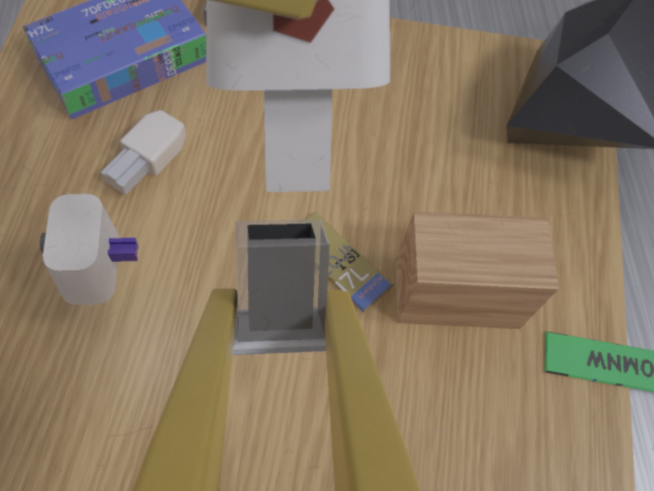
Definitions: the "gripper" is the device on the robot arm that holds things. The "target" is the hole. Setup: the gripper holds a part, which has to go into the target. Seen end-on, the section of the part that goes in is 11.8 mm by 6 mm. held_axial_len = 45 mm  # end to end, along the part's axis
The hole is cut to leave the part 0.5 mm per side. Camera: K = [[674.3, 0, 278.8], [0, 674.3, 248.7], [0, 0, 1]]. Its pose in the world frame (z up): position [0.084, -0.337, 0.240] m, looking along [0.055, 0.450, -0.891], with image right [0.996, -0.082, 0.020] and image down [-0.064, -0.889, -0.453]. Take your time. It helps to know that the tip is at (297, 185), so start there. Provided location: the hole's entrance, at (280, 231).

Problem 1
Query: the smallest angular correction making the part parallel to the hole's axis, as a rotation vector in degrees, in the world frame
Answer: [0, 1, -1]
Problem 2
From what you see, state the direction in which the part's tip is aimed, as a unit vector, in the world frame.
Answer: [-0.02, -0.59, -0.80]
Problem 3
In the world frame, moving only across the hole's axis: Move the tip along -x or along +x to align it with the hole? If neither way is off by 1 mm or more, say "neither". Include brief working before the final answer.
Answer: Move right ≈ -3.0 mm, along [0.99, -0.10, 0.02]
Move to the far side ≈ -0.6 mm, along [0.10, 0.80, -0.60]
x: -3.0 × 0.99 + -0.6 × 0.1 = -3.0 mm
=> -x
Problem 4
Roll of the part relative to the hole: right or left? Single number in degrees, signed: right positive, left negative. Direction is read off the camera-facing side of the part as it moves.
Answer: -3
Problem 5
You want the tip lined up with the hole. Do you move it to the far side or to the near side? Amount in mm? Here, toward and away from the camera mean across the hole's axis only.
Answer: 0.6 mm to the near side
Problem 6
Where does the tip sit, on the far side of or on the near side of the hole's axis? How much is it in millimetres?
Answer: 0.6 mm to the far side
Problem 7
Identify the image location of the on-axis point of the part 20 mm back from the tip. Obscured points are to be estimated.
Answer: (297, 79)
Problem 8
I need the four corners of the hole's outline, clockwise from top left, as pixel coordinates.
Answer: (247, 224), (311, 223), (315, 238), (248, 240)
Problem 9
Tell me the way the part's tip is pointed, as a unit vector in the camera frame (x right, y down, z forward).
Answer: [0.01, 0.89, 0.45]
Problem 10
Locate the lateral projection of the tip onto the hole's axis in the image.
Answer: (281, 186)
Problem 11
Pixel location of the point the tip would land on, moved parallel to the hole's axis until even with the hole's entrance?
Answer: (296, 230)
